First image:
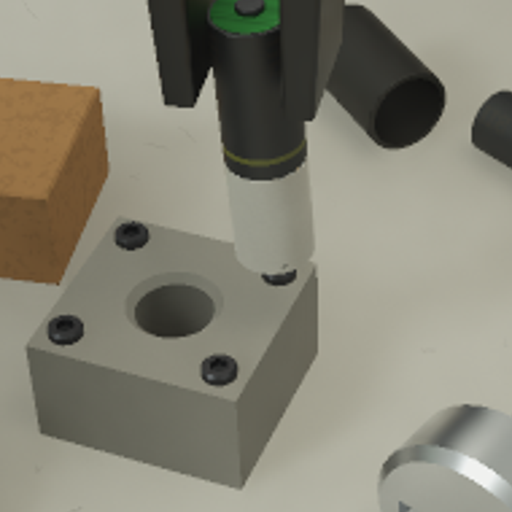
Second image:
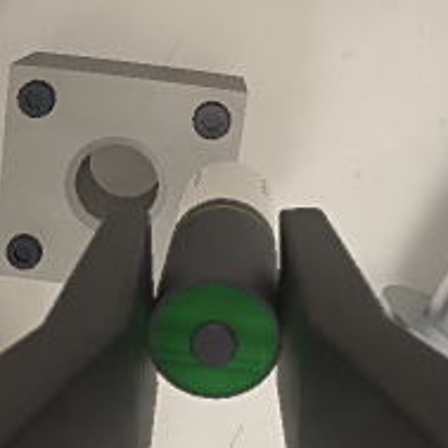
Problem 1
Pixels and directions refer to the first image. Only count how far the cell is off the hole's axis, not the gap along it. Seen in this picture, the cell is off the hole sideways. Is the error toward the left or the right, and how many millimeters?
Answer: Toward the right, 19 mm

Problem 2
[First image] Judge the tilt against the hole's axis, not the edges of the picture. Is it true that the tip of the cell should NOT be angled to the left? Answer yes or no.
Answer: no

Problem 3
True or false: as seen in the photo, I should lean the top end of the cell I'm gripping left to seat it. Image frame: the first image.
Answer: False

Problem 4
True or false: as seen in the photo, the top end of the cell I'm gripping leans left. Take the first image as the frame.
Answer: True

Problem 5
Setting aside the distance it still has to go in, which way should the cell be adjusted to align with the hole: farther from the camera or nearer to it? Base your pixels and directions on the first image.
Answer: Farther

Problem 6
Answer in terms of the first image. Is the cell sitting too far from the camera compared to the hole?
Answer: No

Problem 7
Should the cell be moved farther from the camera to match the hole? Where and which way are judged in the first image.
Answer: Yes
